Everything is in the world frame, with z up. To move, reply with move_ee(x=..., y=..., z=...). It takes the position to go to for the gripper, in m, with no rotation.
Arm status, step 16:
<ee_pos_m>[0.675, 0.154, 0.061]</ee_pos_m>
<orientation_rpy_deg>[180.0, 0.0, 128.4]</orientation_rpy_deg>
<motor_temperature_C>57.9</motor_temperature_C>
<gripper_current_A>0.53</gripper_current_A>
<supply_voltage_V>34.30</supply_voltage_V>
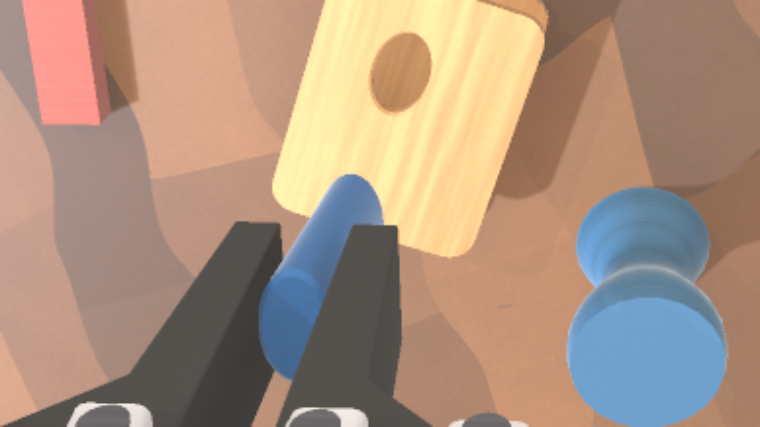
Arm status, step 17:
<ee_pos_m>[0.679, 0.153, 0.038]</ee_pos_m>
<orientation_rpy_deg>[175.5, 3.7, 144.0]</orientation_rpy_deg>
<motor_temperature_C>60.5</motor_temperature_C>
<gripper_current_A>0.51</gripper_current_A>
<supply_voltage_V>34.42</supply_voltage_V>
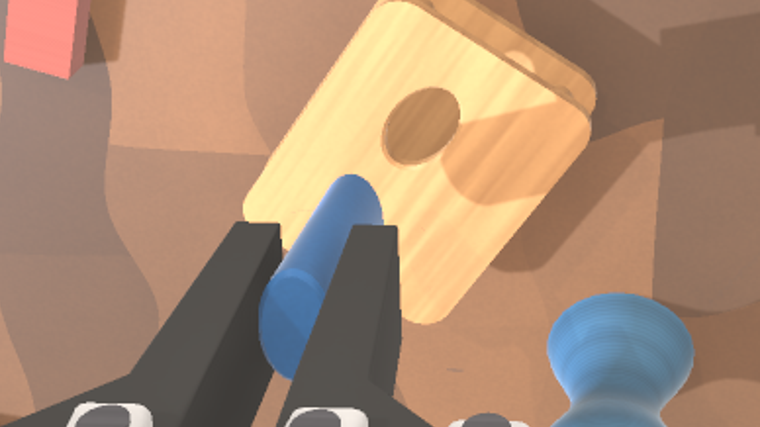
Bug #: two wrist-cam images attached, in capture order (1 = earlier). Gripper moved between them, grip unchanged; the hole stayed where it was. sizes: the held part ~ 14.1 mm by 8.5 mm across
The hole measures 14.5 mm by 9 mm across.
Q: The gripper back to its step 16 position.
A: move_ee(x=0.675, y=0.154, z=0.061)
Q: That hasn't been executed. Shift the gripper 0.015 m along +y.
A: move_ee(x=0.679, y=0.168, z=0.038)
